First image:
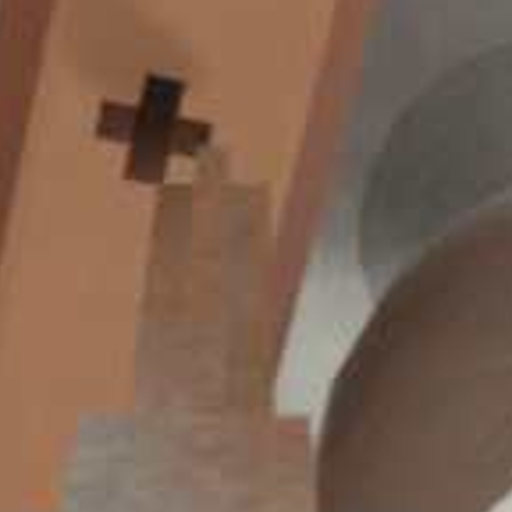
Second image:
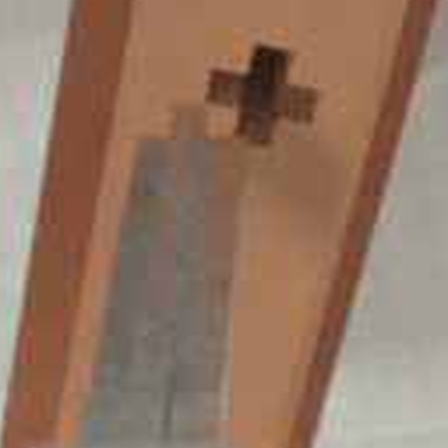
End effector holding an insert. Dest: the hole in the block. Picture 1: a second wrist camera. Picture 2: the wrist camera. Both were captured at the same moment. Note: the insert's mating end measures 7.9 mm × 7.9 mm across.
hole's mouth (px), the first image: (154, 130)
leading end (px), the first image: (214, 199)
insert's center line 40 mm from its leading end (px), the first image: (198, 474)
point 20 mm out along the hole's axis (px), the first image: (139, 224)
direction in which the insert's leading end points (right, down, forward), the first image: [0.00, -0.33, 0.94]
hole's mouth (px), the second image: (262, 96)
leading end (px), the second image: (192, 150)
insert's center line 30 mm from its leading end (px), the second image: (160, 379)
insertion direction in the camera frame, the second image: [0.00, -0.57, 0.82]
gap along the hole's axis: 11.6 mm
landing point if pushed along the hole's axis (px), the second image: (201, 82)
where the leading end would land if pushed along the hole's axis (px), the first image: (216, 146)
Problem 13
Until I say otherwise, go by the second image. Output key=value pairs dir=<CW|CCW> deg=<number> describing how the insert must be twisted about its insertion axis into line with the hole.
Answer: dir=CW deg=13
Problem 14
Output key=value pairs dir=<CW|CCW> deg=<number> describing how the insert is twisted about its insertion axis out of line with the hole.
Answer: dir=CCW deg=13
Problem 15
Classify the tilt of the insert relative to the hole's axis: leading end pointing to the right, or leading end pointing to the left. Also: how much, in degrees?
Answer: 0°
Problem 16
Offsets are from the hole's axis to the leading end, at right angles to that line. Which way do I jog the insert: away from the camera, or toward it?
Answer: away
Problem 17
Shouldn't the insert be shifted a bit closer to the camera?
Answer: No
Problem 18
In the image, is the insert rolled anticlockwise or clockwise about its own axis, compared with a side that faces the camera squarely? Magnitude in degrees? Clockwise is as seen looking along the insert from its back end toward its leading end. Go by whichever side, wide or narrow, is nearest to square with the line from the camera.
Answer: anticlockwise, 10°
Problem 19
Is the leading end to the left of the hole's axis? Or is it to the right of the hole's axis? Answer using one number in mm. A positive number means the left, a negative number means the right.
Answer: 4.9
